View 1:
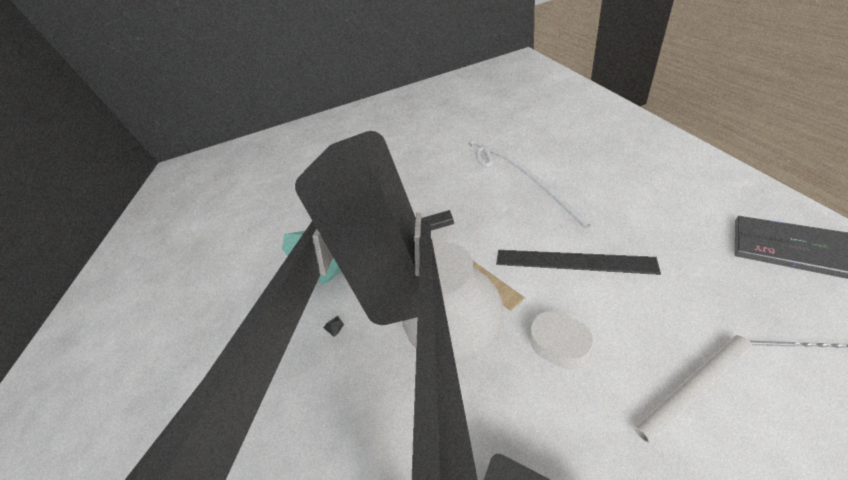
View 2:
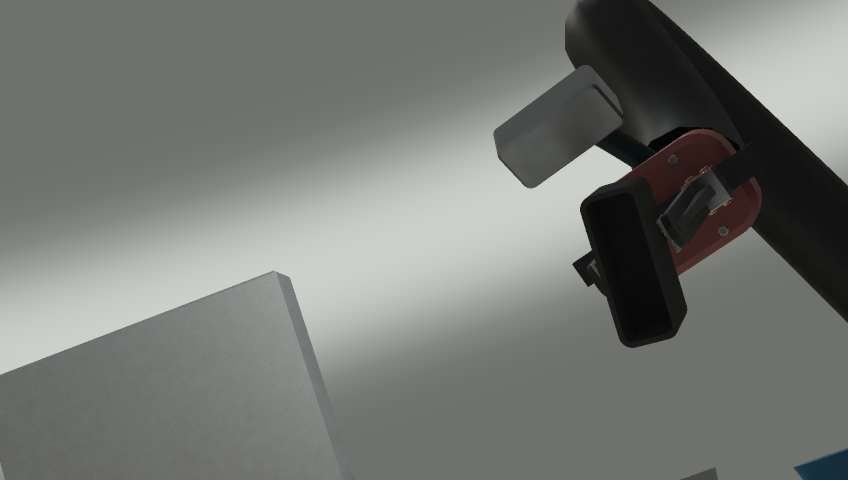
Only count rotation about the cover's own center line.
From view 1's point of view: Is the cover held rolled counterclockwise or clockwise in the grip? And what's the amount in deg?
counterclockwise, 18.4°
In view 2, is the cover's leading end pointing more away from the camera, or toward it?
toward
